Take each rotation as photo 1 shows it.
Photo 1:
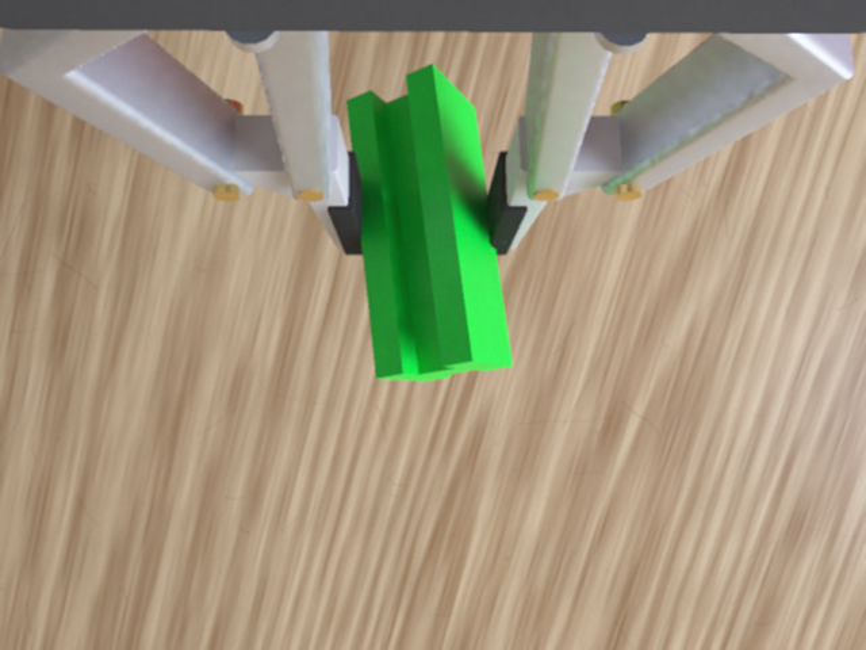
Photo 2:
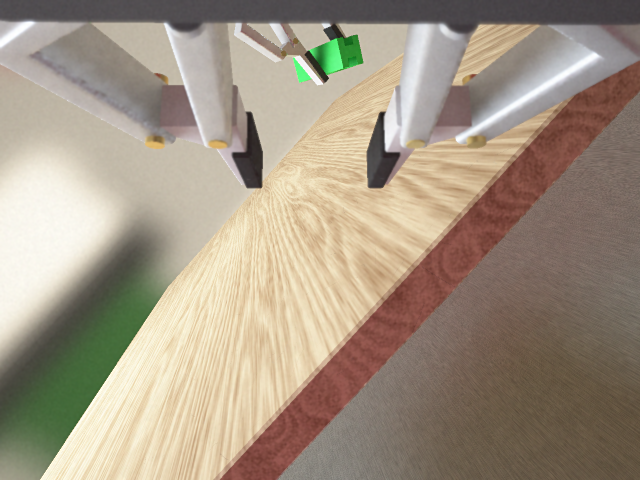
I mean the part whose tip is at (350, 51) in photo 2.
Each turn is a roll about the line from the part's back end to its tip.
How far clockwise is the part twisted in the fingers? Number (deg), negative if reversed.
-29
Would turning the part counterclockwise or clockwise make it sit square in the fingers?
Clockwise
